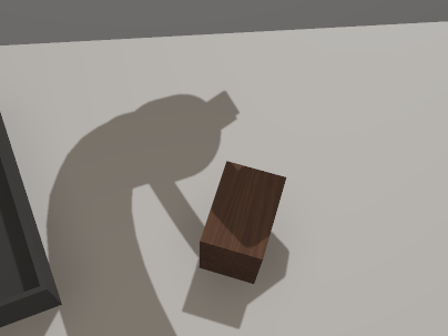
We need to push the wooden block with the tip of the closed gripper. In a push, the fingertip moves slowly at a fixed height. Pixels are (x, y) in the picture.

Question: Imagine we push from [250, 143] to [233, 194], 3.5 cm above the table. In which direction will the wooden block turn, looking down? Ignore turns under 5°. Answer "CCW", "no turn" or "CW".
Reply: CCW
